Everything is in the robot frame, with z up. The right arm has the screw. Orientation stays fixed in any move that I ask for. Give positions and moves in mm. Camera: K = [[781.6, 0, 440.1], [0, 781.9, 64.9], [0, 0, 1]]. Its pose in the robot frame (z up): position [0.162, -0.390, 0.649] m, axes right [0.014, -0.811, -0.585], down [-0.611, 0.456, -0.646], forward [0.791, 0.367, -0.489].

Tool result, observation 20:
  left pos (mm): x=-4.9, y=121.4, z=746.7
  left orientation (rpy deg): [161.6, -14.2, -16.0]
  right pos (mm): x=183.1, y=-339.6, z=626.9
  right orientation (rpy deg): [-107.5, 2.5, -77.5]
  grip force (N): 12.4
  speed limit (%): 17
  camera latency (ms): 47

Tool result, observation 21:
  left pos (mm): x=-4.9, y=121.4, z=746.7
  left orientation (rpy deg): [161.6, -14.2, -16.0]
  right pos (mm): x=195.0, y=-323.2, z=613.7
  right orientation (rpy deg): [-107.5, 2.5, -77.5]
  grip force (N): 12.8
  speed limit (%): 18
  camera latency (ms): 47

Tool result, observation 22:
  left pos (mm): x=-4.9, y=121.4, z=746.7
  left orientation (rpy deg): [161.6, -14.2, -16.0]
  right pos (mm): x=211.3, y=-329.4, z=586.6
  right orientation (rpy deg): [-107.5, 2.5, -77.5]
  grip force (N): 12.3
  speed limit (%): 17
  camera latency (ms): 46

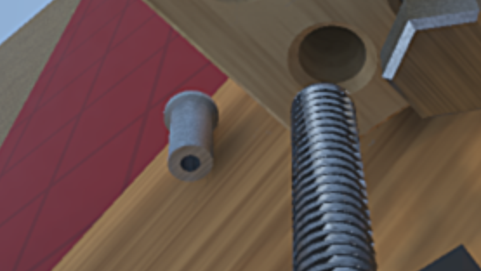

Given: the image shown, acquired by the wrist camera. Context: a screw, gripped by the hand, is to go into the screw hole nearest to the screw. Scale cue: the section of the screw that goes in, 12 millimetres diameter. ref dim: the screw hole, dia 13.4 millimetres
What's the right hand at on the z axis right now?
586.6 mm
